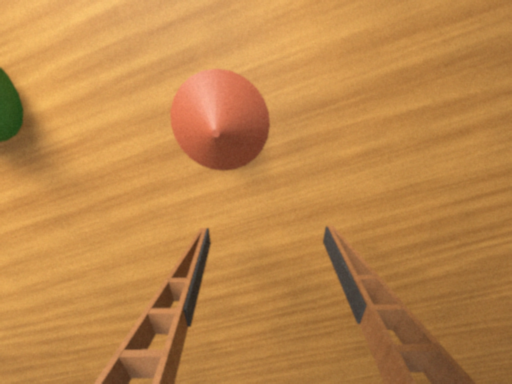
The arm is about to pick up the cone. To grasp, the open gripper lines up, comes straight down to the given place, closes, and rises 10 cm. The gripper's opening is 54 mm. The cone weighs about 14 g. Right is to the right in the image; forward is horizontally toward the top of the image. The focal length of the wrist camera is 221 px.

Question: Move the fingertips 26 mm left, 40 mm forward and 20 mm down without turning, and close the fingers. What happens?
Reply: The fingers miss it, and close on air.

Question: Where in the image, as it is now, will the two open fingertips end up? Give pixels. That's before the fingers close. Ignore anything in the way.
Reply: (152, 140) and (269, 139)

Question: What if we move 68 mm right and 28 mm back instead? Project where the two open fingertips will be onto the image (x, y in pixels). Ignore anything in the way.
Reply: (342, 275) and (441, 274)

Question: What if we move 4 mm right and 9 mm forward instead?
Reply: (217, 219) and (336, 217)

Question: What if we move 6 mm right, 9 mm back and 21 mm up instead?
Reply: (217, 286) and (349, 284)

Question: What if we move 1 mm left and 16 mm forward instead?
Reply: (205, 207) and (327, 206)

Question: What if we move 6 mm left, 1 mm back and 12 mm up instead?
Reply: (190, 256) and (316, 254)

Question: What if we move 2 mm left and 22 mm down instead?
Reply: (213, 210) and (309, 209)

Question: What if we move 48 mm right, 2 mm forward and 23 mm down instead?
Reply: (302, 205) and (398, 204)
